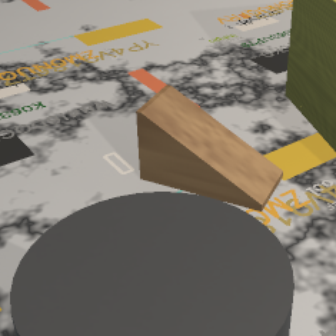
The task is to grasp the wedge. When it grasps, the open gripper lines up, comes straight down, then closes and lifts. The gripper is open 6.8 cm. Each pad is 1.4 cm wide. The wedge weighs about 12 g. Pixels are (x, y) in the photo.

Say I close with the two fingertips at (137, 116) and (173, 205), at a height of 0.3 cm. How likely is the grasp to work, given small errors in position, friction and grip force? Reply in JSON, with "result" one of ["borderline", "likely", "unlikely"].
{"result": "unlikely"}
